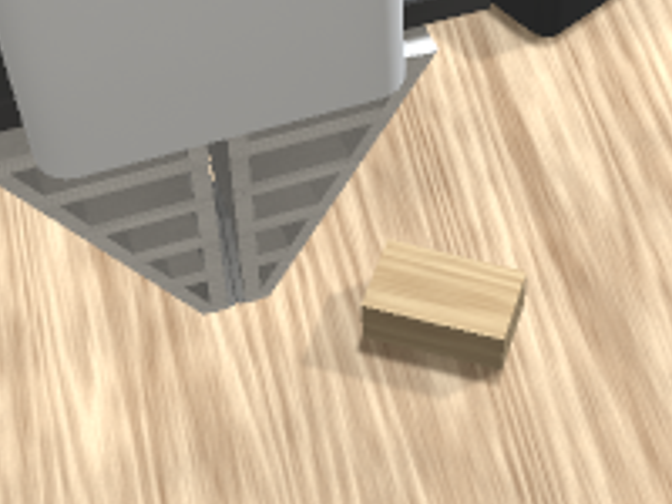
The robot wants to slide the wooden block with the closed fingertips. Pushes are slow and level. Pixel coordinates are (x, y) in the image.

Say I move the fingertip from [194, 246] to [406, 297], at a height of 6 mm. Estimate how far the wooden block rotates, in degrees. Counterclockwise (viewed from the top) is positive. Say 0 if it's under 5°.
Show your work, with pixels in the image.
In the image, it goes mostly right.
The center of mass is at [444, 304].
The push's line passes through the center of mass.
Pushing right, through the center of mass, slides it with almost no turn.
Answer: 0
